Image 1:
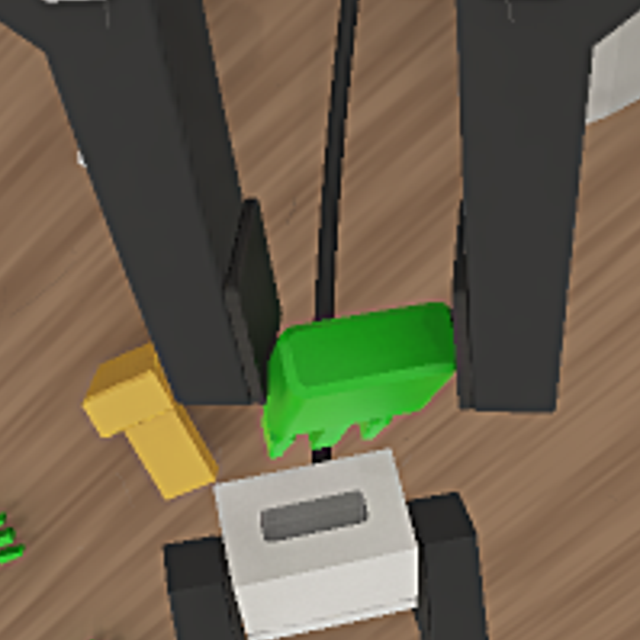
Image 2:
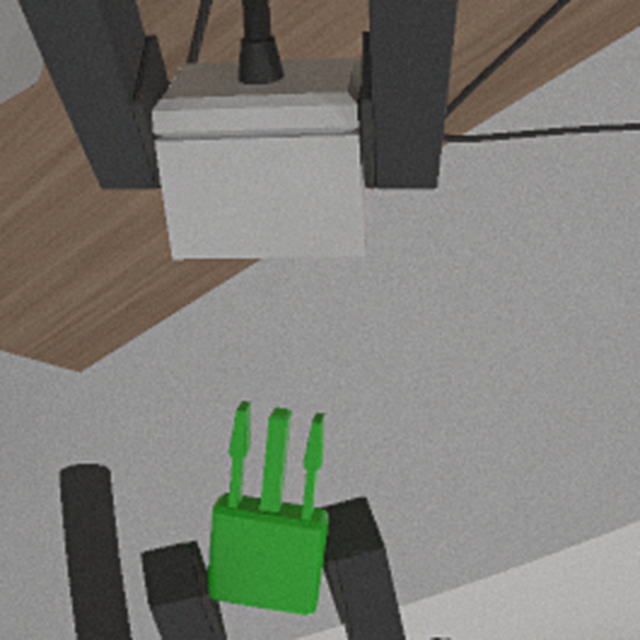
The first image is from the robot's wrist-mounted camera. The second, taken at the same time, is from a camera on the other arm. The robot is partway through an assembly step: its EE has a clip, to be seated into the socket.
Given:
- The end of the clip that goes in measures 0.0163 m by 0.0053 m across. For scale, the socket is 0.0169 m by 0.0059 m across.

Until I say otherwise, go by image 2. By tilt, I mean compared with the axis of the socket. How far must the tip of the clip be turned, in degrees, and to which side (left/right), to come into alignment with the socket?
12 degrees, left
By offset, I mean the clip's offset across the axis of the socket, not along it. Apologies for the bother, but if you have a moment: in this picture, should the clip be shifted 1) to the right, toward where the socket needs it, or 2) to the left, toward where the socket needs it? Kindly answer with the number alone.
1
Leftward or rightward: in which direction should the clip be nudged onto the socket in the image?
Rightward
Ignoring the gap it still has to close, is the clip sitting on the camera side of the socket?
Yes
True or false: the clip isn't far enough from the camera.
True
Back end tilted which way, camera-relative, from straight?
Toward the camera.
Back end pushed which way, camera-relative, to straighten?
Away from the camera.
